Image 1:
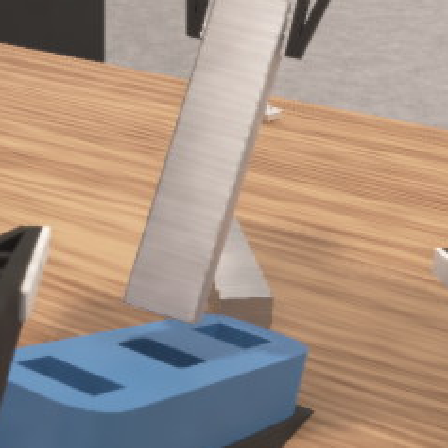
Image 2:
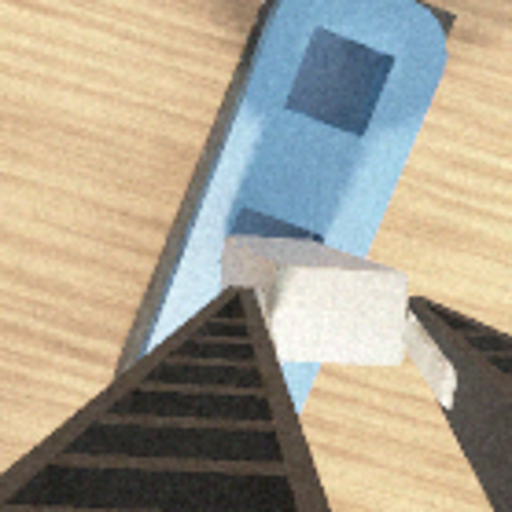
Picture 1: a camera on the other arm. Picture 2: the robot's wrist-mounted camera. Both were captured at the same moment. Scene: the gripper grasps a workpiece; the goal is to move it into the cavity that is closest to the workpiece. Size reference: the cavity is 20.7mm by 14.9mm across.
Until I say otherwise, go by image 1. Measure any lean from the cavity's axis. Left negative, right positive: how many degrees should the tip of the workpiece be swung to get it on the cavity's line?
4.3°
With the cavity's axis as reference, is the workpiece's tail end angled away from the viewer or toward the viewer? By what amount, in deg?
away, 7.9 degrees
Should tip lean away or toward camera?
away
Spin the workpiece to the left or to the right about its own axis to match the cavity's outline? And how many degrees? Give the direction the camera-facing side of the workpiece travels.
left, 17.1 degrees
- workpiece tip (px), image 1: (161, 312)
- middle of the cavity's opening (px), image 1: (162, 352)
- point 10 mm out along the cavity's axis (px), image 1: (170, 316)
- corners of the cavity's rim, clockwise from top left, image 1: (114, 343), (144, 337), (208, 361), (180, 369)
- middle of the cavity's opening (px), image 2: (271, 251)
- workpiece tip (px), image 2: (265, 268)
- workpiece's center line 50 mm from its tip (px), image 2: (301, 291)
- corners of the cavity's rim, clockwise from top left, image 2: (241, 205), (326, 236), (302, 296), (217, 265)
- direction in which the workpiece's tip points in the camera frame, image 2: [-0.11, -0.10, 0.99]
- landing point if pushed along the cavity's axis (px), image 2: (262, 257)
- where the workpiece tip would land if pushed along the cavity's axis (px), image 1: (153, 351)
